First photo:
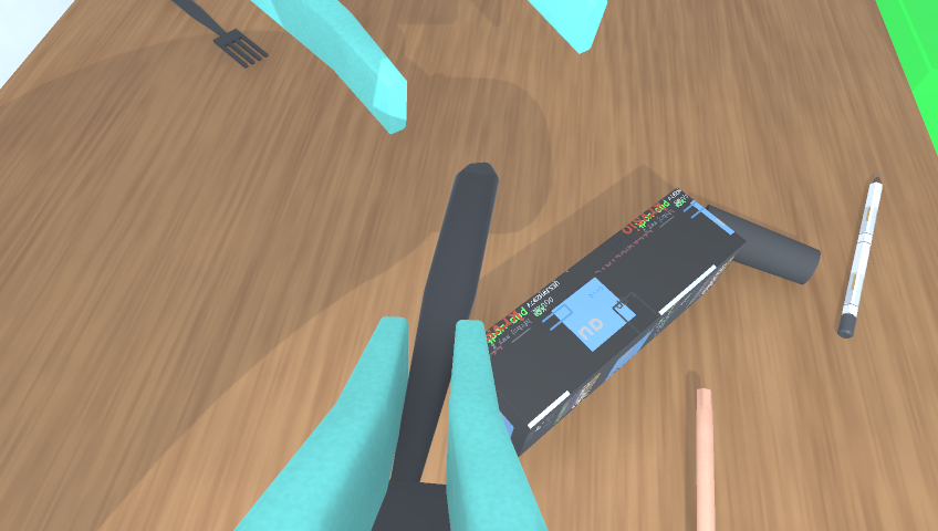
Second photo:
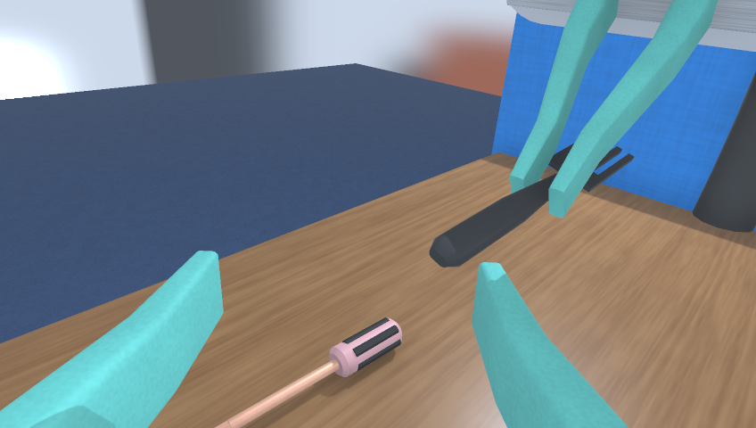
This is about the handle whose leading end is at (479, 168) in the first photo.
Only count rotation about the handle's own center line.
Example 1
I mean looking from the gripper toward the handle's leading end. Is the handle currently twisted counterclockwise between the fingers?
yes
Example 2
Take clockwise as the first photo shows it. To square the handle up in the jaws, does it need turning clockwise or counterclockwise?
clockwise
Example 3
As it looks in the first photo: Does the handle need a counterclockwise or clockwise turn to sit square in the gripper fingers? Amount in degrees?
clockwise, 16°
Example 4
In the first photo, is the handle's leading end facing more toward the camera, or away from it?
away
